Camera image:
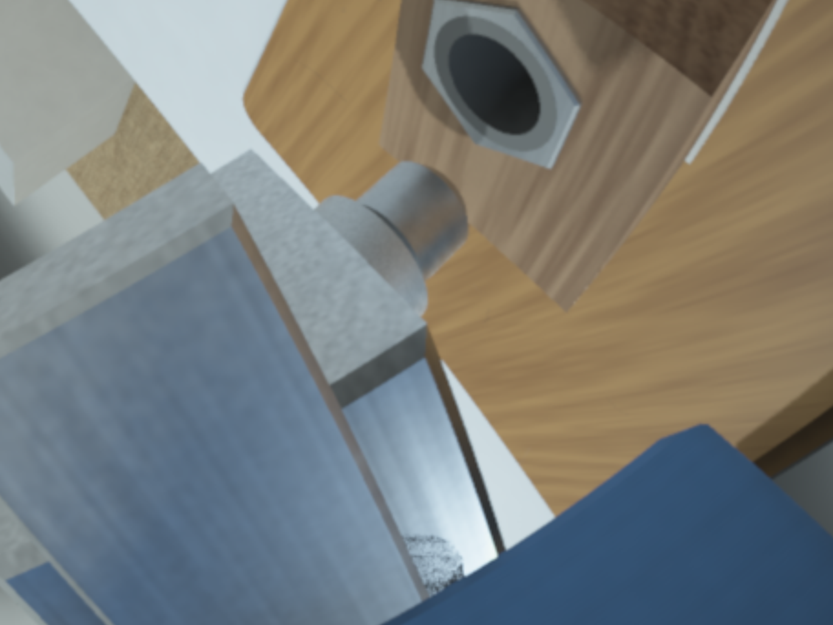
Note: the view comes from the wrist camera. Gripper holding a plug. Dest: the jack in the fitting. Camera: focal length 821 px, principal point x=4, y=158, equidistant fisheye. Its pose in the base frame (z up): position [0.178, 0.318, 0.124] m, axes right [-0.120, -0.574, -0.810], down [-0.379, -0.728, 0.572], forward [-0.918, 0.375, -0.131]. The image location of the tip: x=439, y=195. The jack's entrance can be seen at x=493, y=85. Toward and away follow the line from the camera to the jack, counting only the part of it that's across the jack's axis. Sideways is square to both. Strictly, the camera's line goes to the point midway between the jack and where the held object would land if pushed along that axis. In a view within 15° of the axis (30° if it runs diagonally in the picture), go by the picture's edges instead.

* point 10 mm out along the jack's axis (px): x=446, y=130
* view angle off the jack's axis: 52°
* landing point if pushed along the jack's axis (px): x=468, y=166
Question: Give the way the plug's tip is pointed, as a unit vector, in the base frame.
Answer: [0.00, 0.00, -1.00]
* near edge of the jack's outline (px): x=518, y=57
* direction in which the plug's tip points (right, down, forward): [0.81, -0.57, 0.13]
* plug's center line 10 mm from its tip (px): x=392, y=239
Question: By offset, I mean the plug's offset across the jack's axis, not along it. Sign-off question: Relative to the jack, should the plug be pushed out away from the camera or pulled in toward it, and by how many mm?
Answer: In toward the camera, 17.2 mm
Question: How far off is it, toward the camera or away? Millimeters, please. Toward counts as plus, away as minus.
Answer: -17.2 mm
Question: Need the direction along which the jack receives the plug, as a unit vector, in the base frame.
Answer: [0.00, 0.00, -1.00]
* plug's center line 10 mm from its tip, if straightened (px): x=392, y=239
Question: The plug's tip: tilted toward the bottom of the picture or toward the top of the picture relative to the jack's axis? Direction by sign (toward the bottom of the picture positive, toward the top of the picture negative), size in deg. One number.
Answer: 0
